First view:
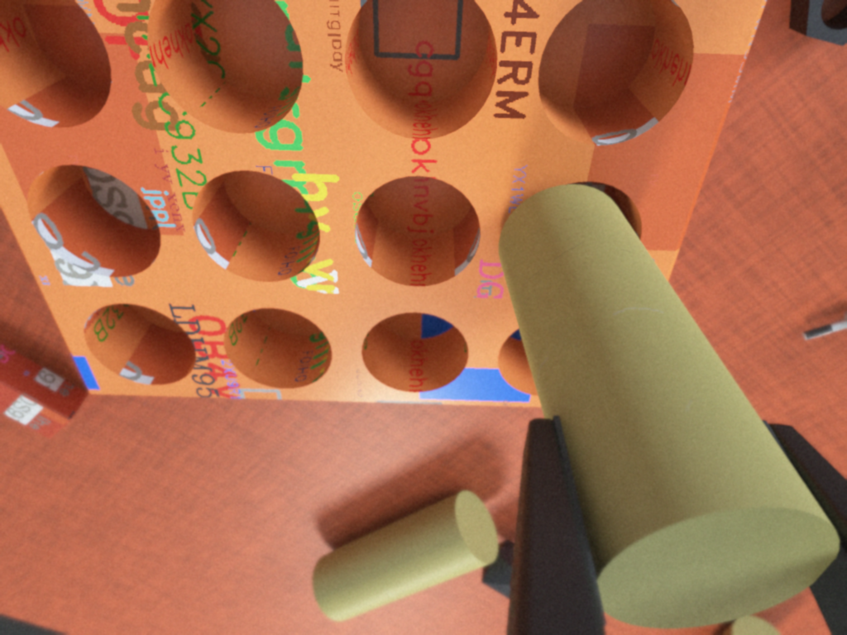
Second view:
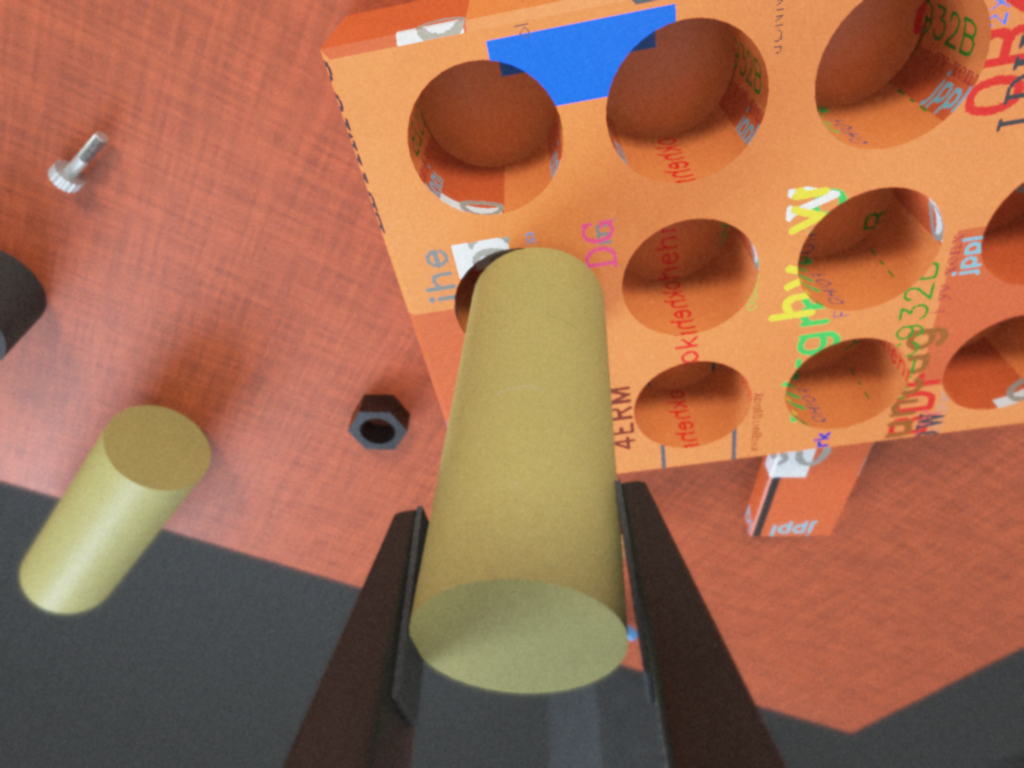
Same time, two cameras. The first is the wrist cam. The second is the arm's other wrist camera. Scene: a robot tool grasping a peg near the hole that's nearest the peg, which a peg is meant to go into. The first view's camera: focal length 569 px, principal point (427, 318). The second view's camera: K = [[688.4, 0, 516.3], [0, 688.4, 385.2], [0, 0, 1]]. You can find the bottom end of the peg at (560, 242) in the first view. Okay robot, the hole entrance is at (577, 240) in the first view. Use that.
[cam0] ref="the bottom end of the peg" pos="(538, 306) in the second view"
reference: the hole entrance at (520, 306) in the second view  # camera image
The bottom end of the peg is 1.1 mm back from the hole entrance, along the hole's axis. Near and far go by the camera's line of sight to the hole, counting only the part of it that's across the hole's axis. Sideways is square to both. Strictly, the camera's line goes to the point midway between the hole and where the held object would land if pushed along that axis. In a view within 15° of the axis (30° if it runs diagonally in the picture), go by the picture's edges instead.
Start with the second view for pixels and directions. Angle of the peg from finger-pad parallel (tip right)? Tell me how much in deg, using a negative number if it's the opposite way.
4
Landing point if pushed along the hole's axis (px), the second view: (538, 303)
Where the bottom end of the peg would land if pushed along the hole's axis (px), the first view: (559, 240)

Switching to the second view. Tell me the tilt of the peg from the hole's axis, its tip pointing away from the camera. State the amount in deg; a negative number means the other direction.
0
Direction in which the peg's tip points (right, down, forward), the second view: [0.06, -0.65, 0.76]
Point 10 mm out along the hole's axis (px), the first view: (585, 262)
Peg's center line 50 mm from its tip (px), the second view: (528, 466)
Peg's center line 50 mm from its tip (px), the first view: (628, 390)

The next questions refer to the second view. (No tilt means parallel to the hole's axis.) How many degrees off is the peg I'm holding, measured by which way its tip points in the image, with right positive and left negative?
4°

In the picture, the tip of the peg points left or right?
right

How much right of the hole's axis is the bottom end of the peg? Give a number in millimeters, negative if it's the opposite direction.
4.2

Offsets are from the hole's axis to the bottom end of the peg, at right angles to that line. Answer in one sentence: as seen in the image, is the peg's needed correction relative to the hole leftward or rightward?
Its needed correction is leftward.
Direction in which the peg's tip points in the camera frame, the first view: [-0.05, -0.62, 0.78]

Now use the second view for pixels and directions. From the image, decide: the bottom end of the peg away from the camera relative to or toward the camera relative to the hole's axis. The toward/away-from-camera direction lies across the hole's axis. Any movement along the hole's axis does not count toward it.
Toward

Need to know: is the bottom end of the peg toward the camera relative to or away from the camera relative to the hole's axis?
Toward

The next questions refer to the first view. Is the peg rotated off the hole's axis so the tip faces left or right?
Left

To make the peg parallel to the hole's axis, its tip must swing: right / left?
Right
